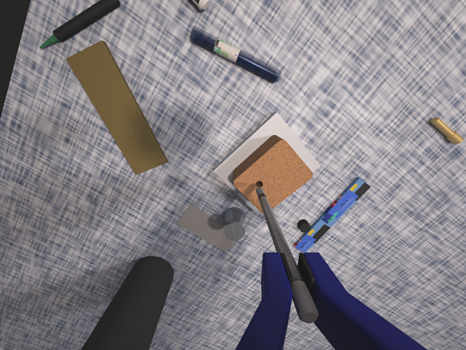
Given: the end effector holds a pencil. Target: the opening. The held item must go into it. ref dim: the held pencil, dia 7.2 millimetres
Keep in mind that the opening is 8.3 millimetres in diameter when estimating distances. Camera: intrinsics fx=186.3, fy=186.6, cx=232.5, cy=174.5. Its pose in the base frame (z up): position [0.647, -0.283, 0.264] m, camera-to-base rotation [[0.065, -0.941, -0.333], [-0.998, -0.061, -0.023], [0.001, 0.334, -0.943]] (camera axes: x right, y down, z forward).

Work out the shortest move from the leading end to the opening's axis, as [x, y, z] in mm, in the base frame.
[-3.0, -3.4, 0.0]
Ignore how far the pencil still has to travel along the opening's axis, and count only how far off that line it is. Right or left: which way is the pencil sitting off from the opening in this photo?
left
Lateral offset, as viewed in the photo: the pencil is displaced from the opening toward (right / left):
Left
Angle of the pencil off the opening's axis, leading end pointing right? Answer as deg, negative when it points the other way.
-1.3
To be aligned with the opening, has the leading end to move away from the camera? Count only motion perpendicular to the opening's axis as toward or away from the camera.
yes
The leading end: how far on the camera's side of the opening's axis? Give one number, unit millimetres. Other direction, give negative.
4.1
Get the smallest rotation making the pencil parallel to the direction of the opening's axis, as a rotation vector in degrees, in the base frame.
[0, -3, 0]
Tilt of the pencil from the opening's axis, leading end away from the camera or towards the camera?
away
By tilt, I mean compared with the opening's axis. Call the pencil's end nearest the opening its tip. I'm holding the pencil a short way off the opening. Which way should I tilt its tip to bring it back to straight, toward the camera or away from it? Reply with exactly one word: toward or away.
toward
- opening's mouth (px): [259, 184]
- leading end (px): [257, 186]
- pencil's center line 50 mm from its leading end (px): [266, 208]
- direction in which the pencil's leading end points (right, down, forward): [-0.01, -0.28, 0.96]
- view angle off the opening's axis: 23.8°
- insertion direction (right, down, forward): [0.00, -0.33, 0.94]
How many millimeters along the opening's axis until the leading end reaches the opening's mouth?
Hard to tell at this size: about 0 to 20 mm. A closer look would help.
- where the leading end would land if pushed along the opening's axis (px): [256, 181]
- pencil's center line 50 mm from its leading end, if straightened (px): [266, 211]
